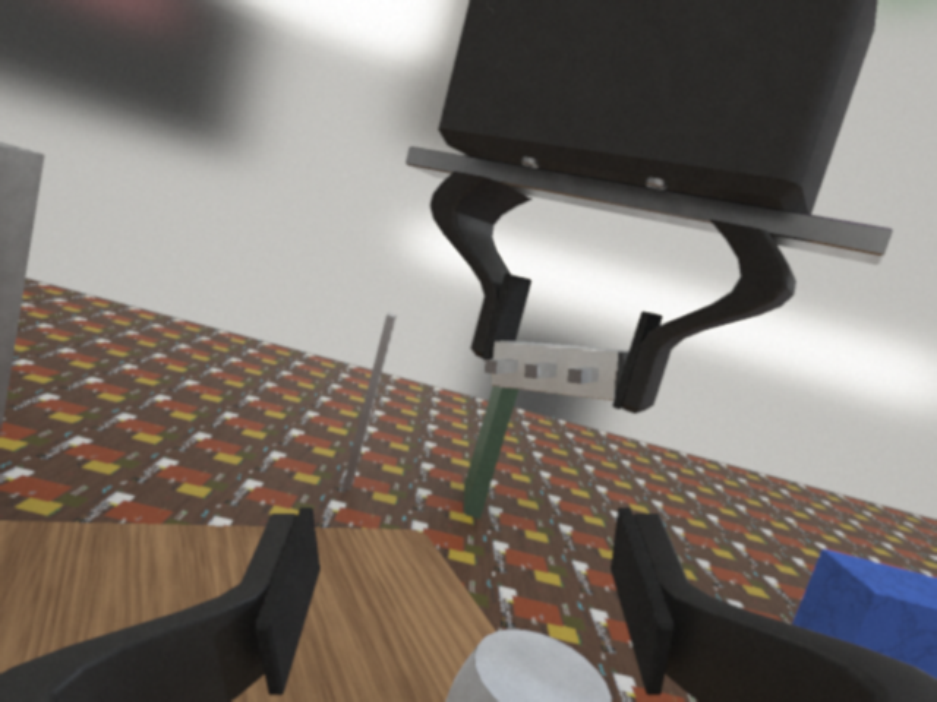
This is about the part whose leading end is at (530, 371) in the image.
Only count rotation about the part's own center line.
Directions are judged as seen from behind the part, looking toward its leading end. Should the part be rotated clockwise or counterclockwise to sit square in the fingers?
counterclockwise
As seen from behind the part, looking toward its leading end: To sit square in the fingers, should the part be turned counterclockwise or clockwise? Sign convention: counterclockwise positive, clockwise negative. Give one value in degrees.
13
